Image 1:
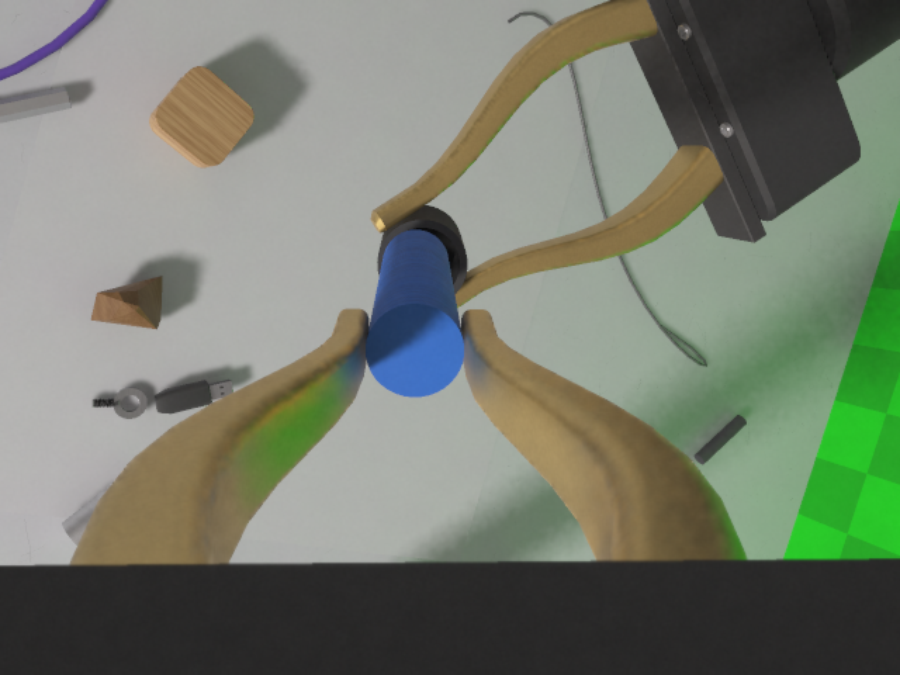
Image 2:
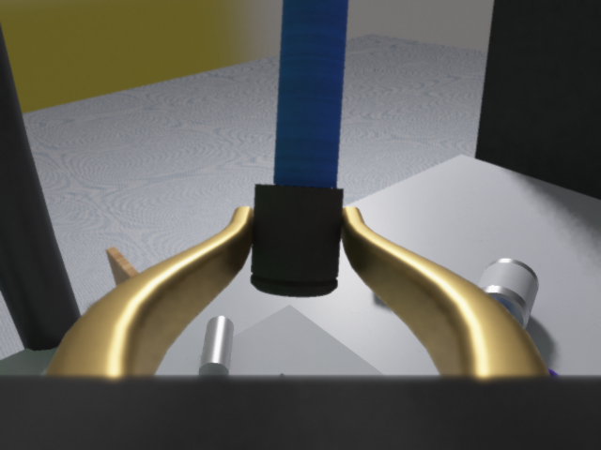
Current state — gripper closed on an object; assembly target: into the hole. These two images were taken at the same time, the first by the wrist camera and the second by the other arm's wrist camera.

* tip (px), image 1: (415, 262)
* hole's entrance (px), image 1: (422, 264)
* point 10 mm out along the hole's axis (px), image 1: (422, 272)
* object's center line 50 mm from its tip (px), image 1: (415, 306)
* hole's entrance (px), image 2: (299, 186)
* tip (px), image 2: (304, 186)
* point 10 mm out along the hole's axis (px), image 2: (301, 153)
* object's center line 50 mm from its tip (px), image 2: (314, 21)
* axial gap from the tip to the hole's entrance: 0.2 mm
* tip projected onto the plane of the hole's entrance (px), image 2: (304, 186)
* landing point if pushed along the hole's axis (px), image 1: (415, 262)
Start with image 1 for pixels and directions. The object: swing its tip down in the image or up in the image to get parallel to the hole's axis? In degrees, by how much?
0°
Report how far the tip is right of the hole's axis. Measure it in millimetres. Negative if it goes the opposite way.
-2.0
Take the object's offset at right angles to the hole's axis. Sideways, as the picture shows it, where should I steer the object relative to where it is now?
Further right
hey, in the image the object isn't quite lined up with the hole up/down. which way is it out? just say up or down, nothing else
up
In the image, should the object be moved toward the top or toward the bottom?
Bottom
